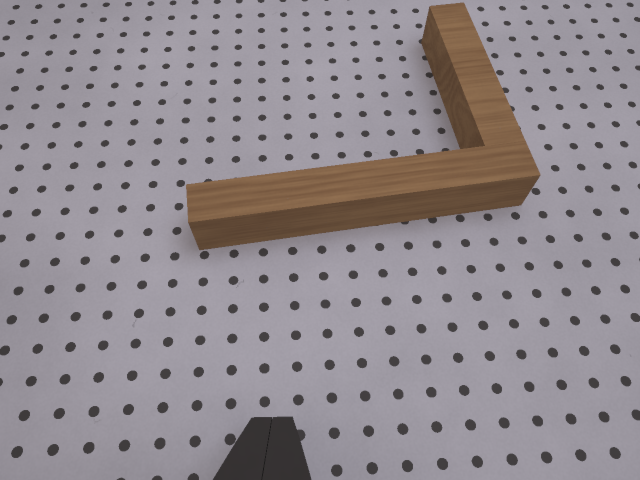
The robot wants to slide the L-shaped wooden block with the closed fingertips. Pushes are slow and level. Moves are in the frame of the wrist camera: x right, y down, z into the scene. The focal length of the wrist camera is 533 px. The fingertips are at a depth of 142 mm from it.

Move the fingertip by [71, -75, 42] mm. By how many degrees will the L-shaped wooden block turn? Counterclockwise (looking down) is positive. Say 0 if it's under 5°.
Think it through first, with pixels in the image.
The push goes from [273, 436] to [490, 174].
In the image, it goes mostly up.
The center of mass is at [406, 150].
The push's line passes right of the center of mass.
Pushing up, right of the center of mass, turns it counterclockwise.
Answer: 9

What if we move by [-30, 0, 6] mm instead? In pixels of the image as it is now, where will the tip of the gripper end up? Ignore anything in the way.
[165, 428]

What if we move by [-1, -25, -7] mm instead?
[265, 350]
